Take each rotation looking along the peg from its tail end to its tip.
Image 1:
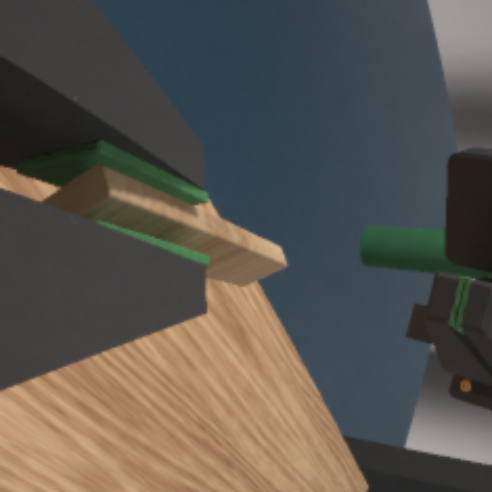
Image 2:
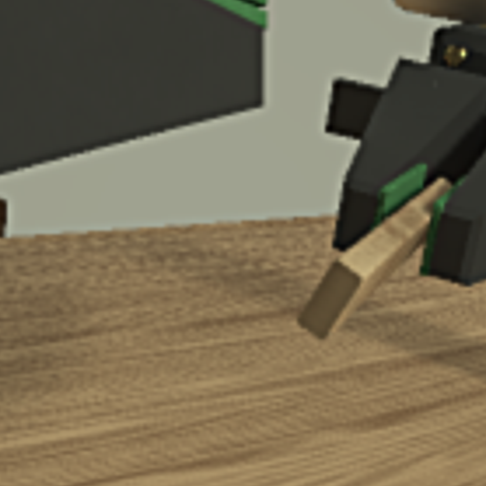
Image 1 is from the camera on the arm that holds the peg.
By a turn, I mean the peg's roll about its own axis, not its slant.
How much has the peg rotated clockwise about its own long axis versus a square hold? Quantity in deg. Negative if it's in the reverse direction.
-20
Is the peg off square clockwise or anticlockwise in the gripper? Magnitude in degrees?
Anticlockwise, 20°
